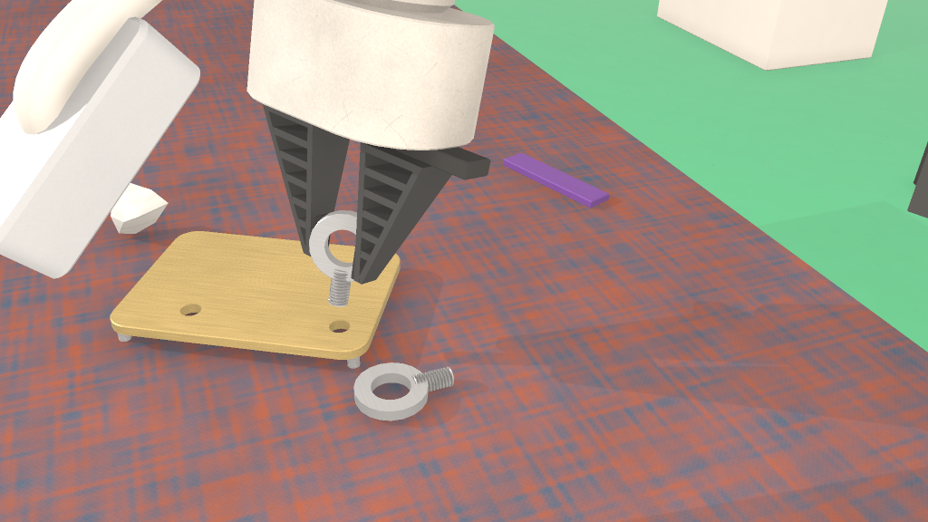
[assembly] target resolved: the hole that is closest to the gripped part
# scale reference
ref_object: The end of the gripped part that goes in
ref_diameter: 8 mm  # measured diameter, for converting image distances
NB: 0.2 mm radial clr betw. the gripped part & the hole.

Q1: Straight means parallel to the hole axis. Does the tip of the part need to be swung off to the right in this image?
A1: Yes.
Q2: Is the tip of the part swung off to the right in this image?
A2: No.
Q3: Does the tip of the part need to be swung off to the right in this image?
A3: Yes.
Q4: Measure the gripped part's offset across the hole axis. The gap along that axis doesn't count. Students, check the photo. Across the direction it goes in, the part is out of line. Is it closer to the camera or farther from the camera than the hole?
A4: Closer
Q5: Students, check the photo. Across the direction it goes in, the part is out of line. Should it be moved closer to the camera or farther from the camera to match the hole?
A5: Farther
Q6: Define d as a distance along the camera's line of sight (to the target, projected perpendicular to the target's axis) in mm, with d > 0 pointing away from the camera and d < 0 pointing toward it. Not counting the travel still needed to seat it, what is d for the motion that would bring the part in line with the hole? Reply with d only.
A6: 1.4
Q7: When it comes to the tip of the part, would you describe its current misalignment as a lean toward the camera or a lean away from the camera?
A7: Toward
